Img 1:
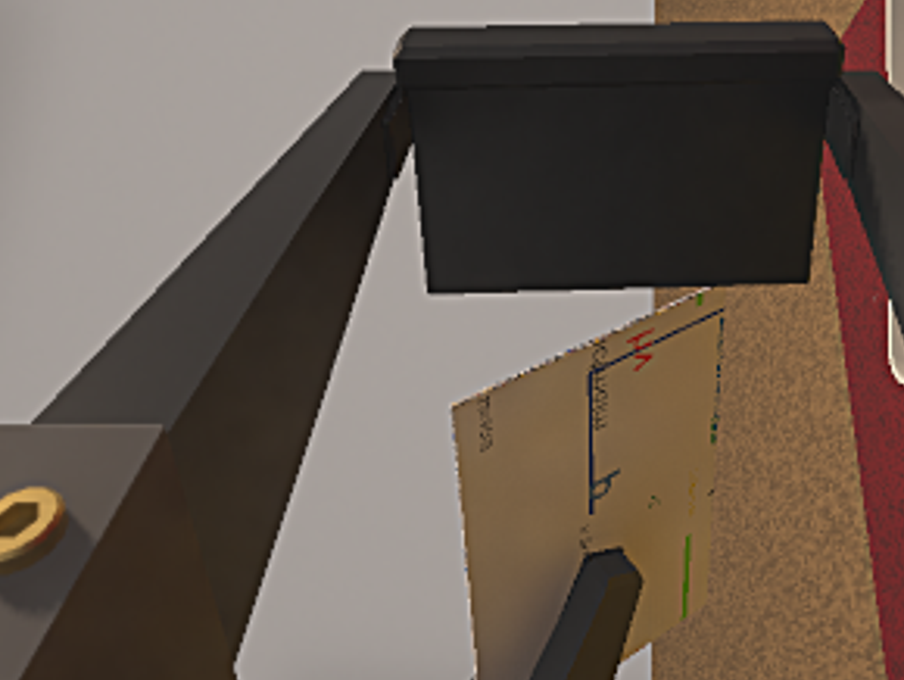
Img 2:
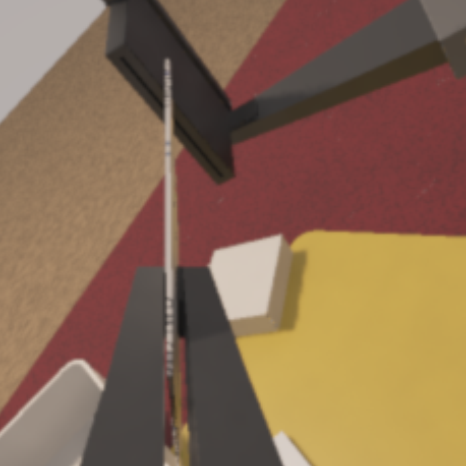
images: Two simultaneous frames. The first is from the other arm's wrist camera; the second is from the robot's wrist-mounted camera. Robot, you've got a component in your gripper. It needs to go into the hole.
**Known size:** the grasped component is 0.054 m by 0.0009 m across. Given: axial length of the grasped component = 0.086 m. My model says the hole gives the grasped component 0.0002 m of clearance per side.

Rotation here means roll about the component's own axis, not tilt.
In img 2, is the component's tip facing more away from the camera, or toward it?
Away
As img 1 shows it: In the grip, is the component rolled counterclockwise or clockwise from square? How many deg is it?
Clockwise, 2.9°
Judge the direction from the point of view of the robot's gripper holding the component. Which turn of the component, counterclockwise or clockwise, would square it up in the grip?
Clockwise
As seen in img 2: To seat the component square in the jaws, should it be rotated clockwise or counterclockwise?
Clockwise
